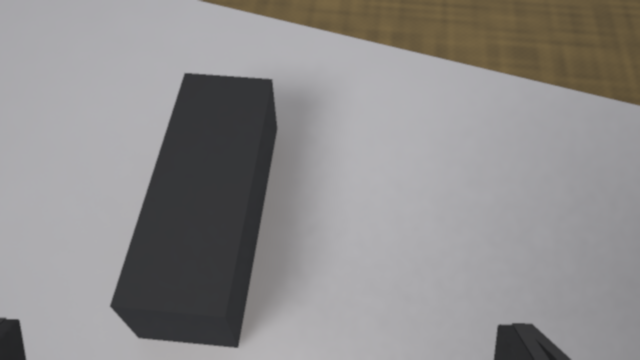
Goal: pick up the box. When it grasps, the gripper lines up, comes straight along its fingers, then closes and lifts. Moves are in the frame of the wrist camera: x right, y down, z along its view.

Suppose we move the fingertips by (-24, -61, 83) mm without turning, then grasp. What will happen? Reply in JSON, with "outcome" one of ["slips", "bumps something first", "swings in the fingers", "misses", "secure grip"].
{"outcome": "misses"}
